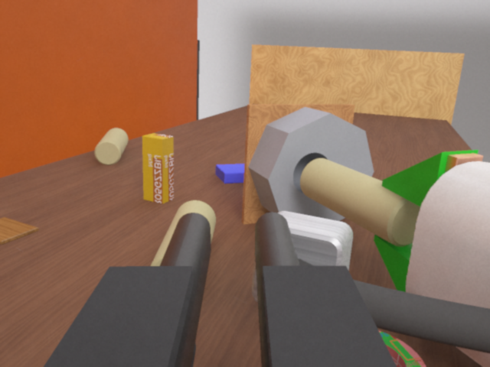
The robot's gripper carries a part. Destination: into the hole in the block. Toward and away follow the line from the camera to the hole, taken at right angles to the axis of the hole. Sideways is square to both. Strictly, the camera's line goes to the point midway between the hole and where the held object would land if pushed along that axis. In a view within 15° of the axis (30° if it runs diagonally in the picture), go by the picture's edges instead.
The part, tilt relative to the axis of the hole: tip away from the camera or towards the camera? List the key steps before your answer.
Tip at (316, 177)
50 mm back along its center line: (362, 199)
If it were straight, that would be at (359, 199)
The difference has a component of 2.4 px away from the camera
At about 1.22 px/mm, that's 2.4 / 1.22 = 2.0 mm
Its tail end leans asin(2.0 / 50) = 2° that way, so its tip points towards the camera
So: Towards

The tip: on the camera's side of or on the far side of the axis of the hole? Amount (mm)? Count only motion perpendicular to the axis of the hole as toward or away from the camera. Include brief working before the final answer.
Tip at (316, 177), hole at (312, 173)
Gap along the axis ≈ 13.2 mm
Pushed straight in, it lands at (307, 173)
Its miss has a component of 4.9 px towards the camera
Scale that way ≈ 1.09 px/mm
Offset = 4.9 / 1.09 = 4.5 mm
So: Camera's side, 4.5 mm

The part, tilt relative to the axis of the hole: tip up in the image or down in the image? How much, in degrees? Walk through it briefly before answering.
Tip at (316, 177)
50 mm back along its center line: (362, 199)
If it were straight, that would be at (359, 199)
The difference has a component of 1.4 px up in the image
At about 1.62 px/mm, that's 1.4 / 1.62 = 0.9 mm
Its tail end leans asin(0.9 / 50) = 1° that way, so its tip points down in the image
So: Down, 1°

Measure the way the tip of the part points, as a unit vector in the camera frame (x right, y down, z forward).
[-0.43, -0.28, 0.86]

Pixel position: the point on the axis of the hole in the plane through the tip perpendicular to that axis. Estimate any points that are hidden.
(321, 178)

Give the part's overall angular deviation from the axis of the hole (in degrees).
2°

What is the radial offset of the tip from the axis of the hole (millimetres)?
4.7 mm
